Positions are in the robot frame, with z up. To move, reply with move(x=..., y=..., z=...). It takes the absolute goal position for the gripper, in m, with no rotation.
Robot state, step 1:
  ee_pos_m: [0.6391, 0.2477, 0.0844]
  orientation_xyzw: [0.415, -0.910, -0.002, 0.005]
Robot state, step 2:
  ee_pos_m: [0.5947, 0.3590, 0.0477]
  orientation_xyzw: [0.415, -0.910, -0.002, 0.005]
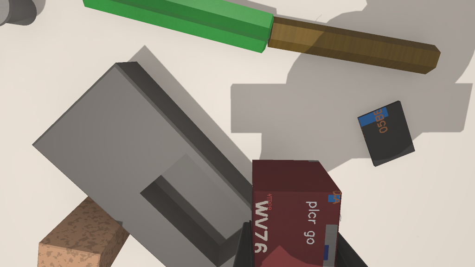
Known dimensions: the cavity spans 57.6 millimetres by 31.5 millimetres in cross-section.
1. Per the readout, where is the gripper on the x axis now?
0.5947
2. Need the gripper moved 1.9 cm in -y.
move(x=0.5947, y=0.3400, z=0.0477)
